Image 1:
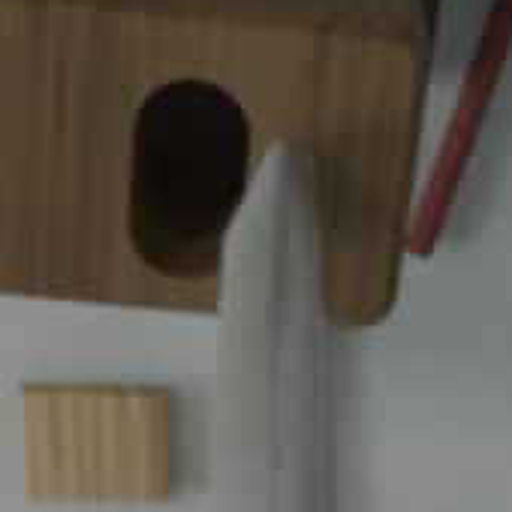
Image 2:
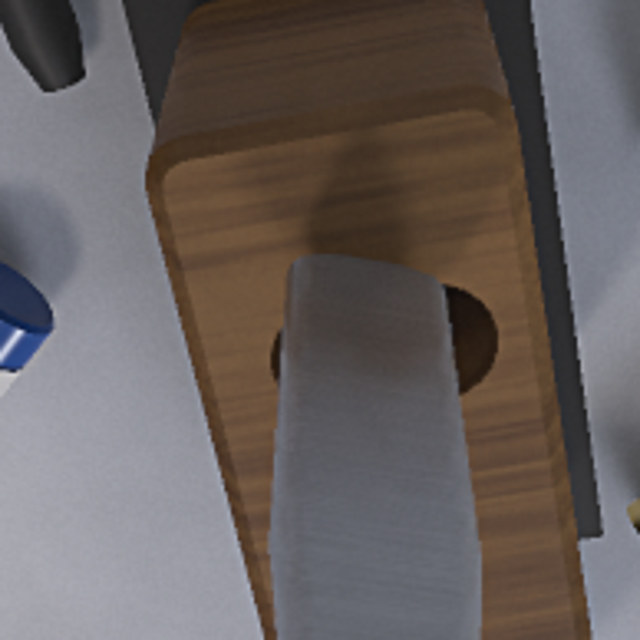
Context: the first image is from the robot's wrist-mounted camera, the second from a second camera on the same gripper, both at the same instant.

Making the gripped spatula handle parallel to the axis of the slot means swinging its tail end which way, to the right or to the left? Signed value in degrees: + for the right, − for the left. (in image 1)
-1

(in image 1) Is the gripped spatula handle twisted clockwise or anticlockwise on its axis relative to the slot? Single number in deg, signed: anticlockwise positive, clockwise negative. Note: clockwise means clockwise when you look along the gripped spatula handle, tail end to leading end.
-21

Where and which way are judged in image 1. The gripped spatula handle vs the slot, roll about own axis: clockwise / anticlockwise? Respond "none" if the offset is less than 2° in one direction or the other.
Clockwise

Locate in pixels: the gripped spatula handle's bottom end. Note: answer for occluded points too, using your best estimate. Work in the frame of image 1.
(268,188)

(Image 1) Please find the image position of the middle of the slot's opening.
(188,182)

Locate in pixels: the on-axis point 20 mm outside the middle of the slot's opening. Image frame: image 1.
(176,257)

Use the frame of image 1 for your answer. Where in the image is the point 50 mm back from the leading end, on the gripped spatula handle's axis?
(266,412)

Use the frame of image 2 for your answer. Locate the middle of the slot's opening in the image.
(384,352)

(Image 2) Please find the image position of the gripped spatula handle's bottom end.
(365,273)

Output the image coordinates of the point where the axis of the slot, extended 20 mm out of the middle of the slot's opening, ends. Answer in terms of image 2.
(389,442)

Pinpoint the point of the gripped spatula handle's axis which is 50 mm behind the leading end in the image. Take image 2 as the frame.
(374,515)

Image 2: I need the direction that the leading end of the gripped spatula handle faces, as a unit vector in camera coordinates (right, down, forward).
[-0.05, -0.53, 0.85]

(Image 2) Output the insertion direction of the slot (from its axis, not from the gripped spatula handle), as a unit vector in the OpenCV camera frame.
[-0.05, -0.54, 0.84]

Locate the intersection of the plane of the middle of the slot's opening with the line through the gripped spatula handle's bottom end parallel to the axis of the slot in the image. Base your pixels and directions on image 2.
(365,272)

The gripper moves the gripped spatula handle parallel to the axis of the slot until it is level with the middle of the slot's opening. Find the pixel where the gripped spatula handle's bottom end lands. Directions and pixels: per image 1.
(268,188)
